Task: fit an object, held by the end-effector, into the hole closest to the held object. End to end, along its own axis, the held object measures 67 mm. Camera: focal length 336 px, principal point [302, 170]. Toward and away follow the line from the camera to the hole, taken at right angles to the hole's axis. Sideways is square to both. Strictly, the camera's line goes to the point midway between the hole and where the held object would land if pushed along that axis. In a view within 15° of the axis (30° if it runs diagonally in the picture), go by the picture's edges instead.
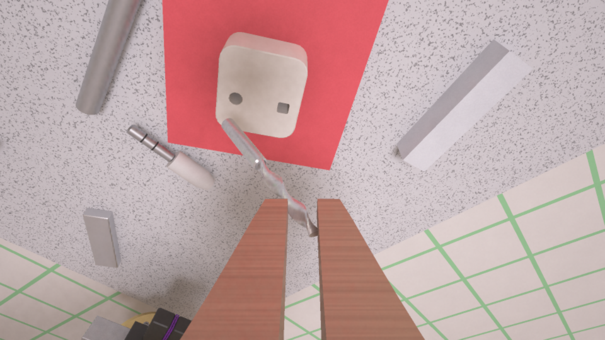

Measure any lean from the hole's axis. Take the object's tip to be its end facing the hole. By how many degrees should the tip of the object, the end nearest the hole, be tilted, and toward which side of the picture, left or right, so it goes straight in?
33° to the right

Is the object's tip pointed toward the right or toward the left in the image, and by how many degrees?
Toward the left, 33°
